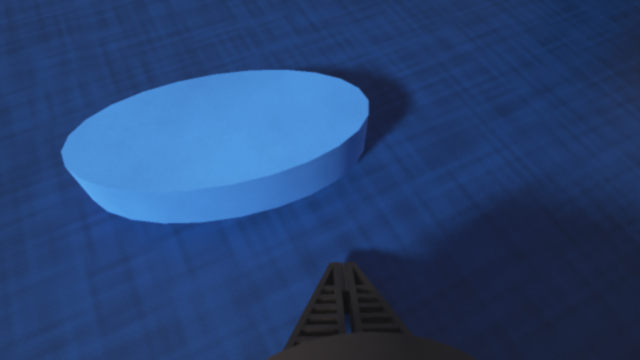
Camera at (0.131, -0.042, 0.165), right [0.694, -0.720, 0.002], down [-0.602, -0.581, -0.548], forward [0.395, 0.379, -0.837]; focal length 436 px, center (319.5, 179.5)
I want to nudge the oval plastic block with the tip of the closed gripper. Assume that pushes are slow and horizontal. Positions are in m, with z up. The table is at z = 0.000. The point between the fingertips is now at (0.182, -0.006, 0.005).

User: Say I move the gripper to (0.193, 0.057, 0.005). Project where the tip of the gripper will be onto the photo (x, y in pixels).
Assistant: (256, 163)

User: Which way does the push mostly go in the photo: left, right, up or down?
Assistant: up

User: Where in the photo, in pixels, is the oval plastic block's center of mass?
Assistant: (226, 143)

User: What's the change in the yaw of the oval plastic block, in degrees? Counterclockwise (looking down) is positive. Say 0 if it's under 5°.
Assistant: 7

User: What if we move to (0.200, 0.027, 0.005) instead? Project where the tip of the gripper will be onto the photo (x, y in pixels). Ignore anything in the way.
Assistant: (315, 194)
